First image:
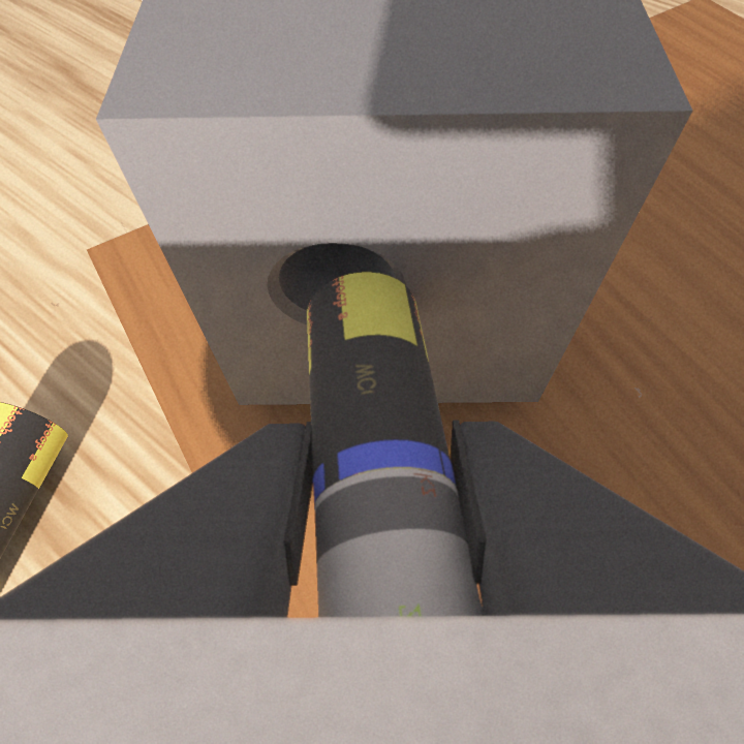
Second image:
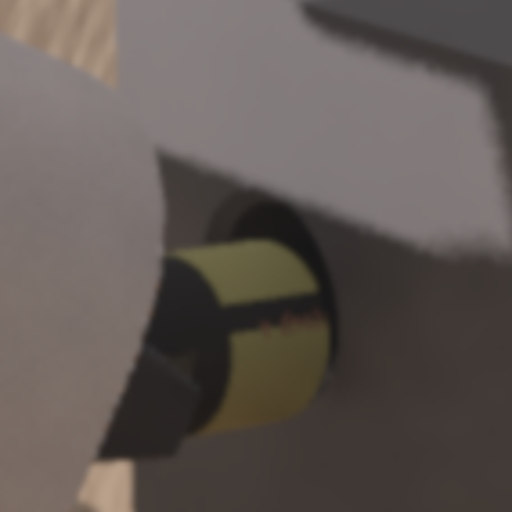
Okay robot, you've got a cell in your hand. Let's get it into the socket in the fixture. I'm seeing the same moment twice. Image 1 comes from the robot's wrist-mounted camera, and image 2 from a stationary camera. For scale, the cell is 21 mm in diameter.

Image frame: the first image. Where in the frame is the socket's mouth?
(337, 291)
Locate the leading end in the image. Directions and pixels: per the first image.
(361, 313)
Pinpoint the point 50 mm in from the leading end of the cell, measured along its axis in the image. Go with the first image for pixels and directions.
(395, 575)
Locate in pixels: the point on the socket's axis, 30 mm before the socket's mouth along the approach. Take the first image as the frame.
(331, 435)
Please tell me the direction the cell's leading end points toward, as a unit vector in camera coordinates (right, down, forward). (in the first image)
[-0.11, -0.77, 0.63]
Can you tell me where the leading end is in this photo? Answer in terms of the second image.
(267, 330)
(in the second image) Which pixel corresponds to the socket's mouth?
(269, 298)
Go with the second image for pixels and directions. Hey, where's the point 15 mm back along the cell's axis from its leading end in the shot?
(171, 345)
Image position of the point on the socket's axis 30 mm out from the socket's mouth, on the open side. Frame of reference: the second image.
(57, 359)
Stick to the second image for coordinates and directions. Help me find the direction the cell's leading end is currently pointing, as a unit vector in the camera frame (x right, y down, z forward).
[0.68, -0.01, 0.74]
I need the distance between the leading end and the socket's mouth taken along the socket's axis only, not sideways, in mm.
3.9 mm
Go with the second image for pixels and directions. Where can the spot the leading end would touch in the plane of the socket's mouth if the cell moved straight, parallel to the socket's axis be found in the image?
(294, 323)
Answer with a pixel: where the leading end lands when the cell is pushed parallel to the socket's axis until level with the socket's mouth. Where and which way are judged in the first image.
(362, 296)
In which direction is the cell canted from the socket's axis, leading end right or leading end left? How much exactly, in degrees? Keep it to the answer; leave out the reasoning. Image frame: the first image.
left, 5°
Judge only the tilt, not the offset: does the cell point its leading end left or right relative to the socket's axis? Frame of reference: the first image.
left
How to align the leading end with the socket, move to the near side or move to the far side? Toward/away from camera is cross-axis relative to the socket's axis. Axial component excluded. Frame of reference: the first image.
near side
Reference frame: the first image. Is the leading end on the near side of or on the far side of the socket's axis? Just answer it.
far side
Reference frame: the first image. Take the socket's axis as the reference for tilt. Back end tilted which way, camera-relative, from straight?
Toward the camera.
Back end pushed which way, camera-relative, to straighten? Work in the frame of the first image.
Away from the camera.
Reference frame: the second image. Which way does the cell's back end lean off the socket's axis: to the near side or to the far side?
near side
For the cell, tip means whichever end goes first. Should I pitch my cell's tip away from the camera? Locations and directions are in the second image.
No.
